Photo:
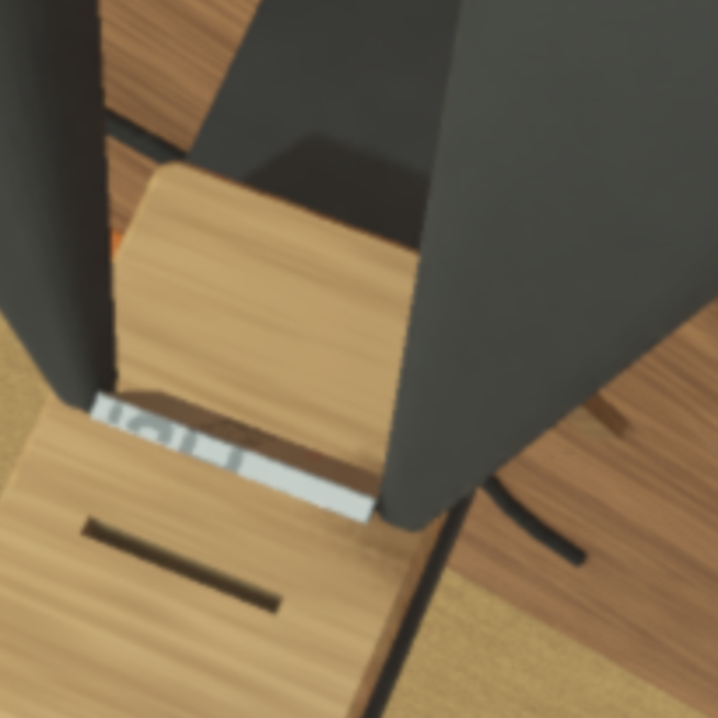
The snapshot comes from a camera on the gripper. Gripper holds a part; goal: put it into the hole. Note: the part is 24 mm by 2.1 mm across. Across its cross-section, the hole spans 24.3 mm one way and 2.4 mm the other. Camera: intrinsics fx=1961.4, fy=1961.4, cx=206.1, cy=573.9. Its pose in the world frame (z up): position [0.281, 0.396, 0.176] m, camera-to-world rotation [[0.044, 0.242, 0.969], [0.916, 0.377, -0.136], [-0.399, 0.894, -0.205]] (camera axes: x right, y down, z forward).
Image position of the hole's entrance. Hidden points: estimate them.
(181, 565)
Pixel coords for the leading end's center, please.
(269, 444)
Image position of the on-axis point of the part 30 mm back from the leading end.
(234, 457)
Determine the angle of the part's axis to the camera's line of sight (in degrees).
6°
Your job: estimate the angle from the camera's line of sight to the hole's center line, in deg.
15°
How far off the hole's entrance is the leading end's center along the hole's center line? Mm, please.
Can't tell exactly from nearly end-on: roughly 25 to 48 mm. A look from the side would help.
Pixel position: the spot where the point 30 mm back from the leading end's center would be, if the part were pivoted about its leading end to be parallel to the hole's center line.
(265, 331)
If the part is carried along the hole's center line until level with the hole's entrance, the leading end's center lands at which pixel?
(273, 538)
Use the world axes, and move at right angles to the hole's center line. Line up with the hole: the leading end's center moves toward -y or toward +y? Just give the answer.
-y
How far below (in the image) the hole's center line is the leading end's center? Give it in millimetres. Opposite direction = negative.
-3.0
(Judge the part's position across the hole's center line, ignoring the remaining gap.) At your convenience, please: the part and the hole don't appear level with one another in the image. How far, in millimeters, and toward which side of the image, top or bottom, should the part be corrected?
Toward the bottom, 3.0 mm
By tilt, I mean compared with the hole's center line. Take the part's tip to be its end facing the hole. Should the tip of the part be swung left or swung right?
It should be swung left.
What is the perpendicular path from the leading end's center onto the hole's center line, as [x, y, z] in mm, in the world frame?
[0.0, -8.4, 6.9]
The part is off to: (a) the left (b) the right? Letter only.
b
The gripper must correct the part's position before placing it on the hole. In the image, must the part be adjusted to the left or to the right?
To the left
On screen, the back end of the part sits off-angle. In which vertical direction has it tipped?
Down
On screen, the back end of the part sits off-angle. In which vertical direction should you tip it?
Up
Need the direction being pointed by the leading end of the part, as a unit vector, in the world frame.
[0.94, -0.06, -0.34]
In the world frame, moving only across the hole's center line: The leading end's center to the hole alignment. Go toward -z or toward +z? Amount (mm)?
+z, 6.9 mm
